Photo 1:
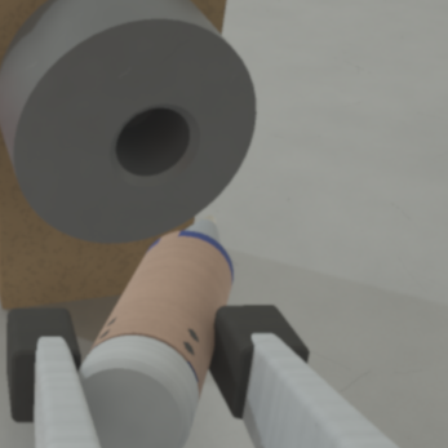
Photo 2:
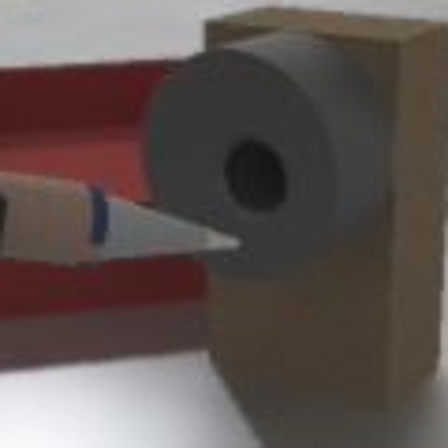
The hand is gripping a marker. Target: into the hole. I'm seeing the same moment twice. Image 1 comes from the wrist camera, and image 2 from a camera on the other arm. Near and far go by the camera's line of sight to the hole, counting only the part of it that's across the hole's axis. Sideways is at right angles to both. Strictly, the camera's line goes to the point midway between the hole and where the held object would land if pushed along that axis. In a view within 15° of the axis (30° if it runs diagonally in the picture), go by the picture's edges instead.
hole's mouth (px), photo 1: (155, 146)
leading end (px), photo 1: (210, 218)
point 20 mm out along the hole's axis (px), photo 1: (180, 190)
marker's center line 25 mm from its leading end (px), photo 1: (195, 253)
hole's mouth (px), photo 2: (250, 178)
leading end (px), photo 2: (237, 243)
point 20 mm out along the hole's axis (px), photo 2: (202, 199)
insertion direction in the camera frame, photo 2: [0.58, -0.29, 0.76]
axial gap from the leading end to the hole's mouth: 19 mm
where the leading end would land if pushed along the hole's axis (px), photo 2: (280, 222)
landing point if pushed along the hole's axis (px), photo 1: (185, 177)
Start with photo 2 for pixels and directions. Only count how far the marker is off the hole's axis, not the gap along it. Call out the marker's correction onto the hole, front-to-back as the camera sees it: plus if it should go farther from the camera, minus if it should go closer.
+3 mm
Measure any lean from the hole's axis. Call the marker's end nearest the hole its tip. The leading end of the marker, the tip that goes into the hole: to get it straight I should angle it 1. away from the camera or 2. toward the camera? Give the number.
1
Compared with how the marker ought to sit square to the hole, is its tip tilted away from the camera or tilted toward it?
Toward it
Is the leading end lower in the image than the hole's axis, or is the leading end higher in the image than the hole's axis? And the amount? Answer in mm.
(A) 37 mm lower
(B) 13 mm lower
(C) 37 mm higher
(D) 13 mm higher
B
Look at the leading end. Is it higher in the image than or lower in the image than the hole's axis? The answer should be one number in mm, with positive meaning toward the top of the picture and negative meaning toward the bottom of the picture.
-13
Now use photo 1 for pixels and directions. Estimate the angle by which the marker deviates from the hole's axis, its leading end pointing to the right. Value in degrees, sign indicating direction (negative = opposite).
15
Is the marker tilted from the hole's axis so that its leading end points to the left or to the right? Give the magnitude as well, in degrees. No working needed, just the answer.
15 degrees right
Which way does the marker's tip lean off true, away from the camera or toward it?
Away
